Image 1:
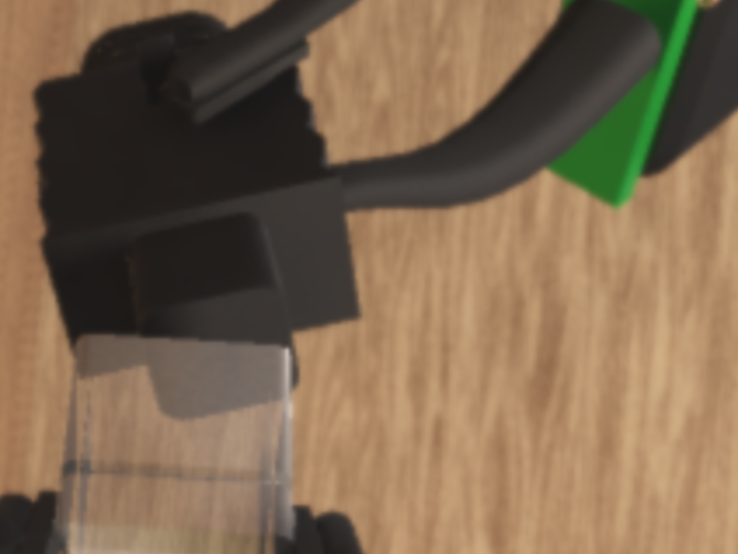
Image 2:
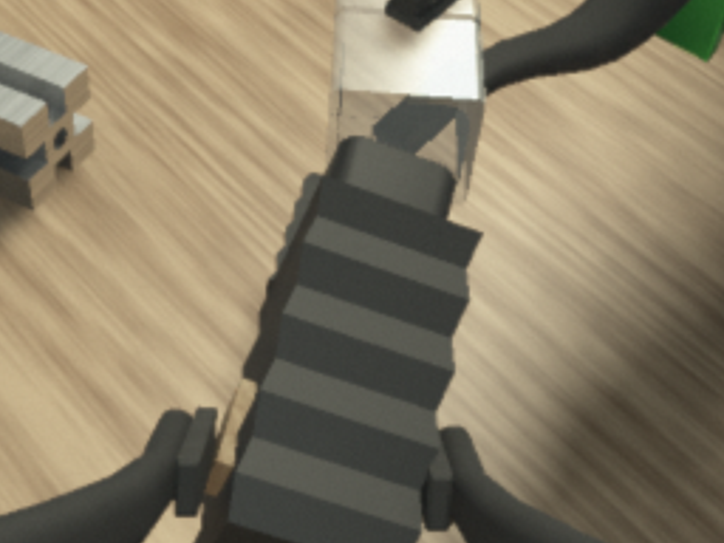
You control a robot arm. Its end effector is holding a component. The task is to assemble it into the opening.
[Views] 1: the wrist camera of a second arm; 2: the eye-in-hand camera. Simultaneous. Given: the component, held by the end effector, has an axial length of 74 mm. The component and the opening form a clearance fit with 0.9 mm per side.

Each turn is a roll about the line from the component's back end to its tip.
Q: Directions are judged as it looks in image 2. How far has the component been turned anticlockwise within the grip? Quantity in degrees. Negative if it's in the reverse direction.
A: -13
